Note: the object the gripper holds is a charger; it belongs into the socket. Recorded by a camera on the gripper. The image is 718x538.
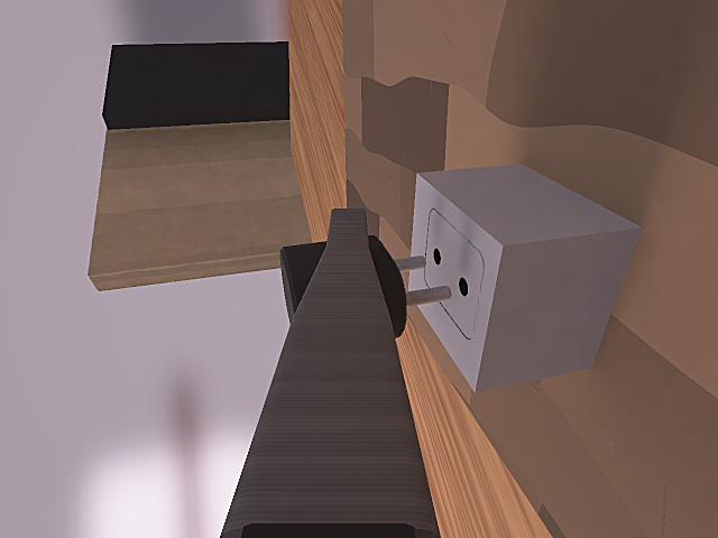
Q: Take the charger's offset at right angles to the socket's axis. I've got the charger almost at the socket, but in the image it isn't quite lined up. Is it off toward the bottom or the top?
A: bottom
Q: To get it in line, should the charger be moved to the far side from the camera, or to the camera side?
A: To the camera side, 2 mm.
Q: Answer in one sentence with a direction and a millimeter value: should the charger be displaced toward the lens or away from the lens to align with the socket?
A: It should be displaced 2 mm toward the lens.
